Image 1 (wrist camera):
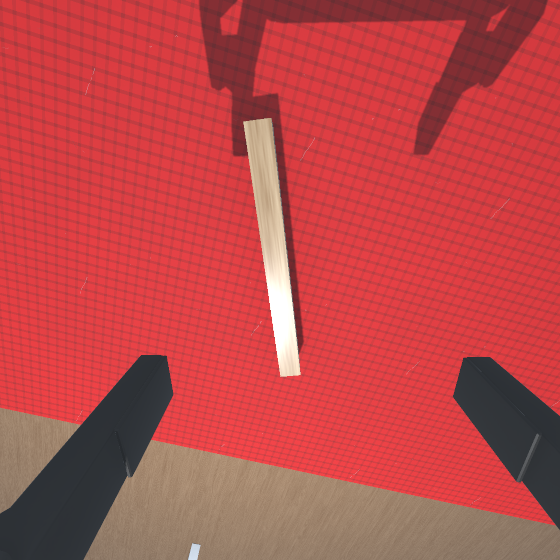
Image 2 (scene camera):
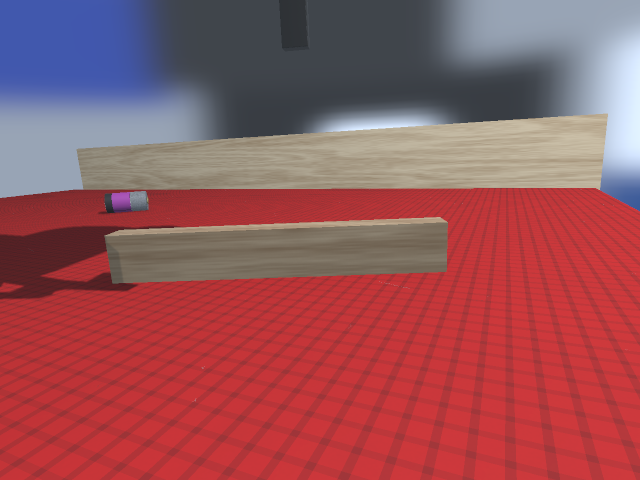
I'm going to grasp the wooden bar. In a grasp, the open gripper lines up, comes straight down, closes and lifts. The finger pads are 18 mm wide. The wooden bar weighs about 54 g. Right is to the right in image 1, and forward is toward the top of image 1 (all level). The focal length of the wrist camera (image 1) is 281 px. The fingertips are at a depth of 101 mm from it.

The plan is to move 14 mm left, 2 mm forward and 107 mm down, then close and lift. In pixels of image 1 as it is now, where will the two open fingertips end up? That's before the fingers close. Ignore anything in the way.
(207, 271) and (351, 271)

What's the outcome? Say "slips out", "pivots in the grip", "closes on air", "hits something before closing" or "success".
closes on air

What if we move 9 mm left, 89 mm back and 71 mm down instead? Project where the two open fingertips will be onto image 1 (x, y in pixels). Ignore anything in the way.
(213, 409) and (359, 410)

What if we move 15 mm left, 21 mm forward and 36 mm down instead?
(161, 284) and (389, 284)

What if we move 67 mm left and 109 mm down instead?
(136, 273) and (277, 273)
